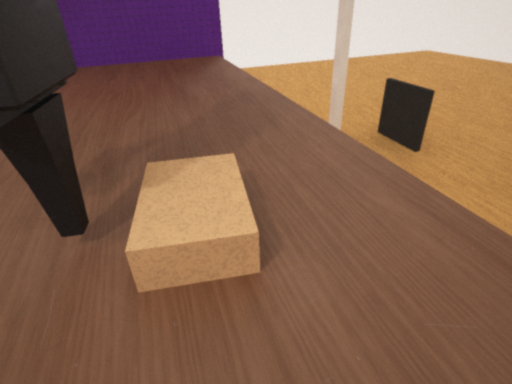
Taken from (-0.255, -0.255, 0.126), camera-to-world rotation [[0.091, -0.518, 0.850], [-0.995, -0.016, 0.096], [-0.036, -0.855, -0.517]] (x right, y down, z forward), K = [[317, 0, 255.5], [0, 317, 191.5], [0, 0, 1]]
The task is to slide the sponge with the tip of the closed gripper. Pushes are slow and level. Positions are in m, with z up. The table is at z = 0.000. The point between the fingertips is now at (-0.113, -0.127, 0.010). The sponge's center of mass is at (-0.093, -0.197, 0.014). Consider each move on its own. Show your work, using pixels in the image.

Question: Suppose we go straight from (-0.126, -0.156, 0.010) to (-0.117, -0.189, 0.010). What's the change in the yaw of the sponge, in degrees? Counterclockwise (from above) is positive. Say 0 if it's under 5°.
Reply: Center of mass: (195, 209)
Path: (110, 246) to (172, 237)
Looking along the push, its line passes 0.021 m right of the center of mass.
Pushing on the right turns it counterclockwise.
Answer: 14

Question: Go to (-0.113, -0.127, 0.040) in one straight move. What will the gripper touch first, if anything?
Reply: Path of the gripper's tip: (76, 230) to (58, 187)
Height above the table: 0.010 m to 0.040 m
Nothing is in the way.
Answer: Nothing

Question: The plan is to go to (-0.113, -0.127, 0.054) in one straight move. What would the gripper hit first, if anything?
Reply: Path of the gripper's tip: (76, 230) to (49, 166)
Height above the table: 0.010 m to 0.054 m
Nothing is in the way.
Answer: Nothing

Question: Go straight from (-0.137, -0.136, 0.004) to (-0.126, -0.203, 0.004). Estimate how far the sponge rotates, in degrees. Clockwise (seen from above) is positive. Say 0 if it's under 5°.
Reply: Center of mass: (195, 209)
Path: (70, 266) to (192, 258)
Looking along the push, its line passes 0.034 m right of the center of mass.
Pushing on the right turns it counterclockwise.
Answer: -28

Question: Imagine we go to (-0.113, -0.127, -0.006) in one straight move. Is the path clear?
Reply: Path of the gripper's tip: (76, 230) to (84, 250)
Height above the table: 0.010 m to -0.006 m
After 0.010 m, a finger hits the table at (73, 244).
Answer: No.

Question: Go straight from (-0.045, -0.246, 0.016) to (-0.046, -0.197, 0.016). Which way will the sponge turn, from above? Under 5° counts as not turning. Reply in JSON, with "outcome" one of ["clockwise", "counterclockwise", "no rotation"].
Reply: Center of mass: (195, 209)
Path: (275, 172) to (210, 172)
Looking along the push, its line passes 0.046 m right of the center of mass.
Pushing on the right turns it counterclockwise.
Answer: {"outcome": "counterclockwise"}
